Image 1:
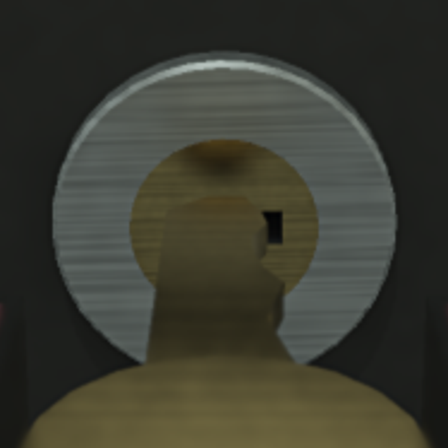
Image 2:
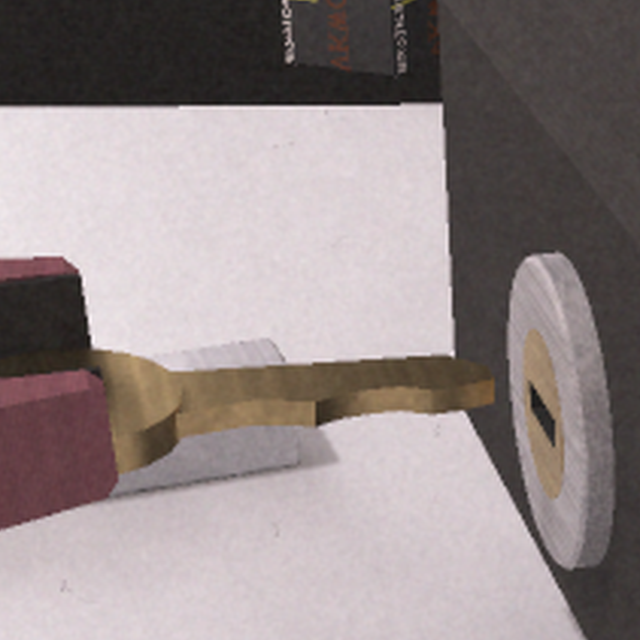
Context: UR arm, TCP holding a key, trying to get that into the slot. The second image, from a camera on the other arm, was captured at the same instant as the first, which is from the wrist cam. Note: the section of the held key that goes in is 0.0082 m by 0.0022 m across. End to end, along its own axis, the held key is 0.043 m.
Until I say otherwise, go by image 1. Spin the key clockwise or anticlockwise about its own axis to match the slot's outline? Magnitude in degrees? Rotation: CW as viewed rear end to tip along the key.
Anticlockwise, 2°
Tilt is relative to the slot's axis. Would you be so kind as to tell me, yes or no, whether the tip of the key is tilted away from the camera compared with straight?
Yes
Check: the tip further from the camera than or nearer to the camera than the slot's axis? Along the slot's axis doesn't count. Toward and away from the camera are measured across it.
Nearer
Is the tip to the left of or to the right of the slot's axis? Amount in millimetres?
0 mm
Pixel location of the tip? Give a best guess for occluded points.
(226, 210)
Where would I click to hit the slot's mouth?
(224, 229)
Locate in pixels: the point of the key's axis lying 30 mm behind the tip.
(225, 435)
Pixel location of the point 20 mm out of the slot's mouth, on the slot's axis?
(223, 373)
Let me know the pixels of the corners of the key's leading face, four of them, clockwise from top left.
(209, 195), (243, 195), (243, 225), (209, 225)
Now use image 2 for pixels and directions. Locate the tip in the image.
(491, 384)
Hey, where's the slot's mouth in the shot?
(542, 414)
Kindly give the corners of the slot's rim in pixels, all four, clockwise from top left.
(530, 379), (555, 420), (556, 450), (531, 408)
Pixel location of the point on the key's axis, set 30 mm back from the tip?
(122, 409)
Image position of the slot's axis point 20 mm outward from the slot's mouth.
(304, 445)
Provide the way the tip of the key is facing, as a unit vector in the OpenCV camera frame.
[0.98, -0.09, 0.18]
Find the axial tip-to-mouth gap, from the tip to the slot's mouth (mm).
4 mm
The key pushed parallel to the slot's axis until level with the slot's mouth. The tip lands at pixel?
(542, 378)
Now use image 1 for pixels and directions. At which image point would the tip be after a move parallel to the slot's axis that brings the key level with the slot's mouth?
(226, 186)
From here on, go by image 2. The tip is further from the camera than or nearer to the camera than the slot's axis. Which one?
Nearer
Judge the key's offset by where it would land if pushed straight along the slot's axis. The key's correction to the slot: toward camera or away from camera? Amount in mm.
Away from camera, 2 mm.
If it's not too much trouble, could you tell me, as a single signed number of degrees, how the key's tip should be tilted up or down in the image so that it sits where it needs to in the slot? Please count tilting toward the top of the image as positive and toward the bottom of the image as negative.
+3°
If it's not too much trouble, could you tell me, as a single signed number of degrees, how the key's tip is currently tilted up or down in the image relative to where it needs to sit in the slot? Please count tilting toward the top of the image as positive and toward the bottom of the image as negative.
-3°
